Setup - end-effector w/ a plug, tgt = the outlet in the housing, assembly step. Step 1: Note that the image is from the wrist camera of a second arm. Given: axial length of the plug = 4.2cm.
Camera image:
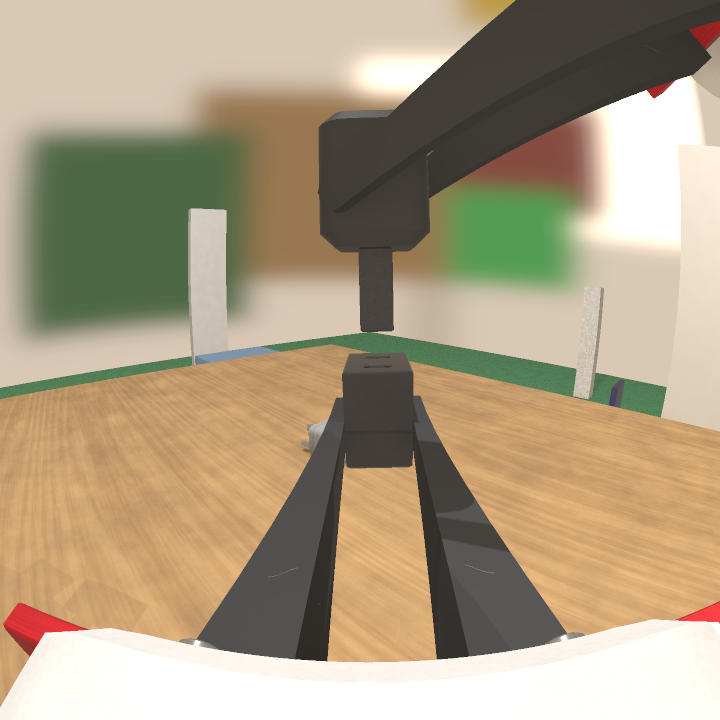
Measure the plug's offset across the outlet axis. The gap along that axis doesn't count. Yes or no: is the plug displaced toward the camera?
Yes
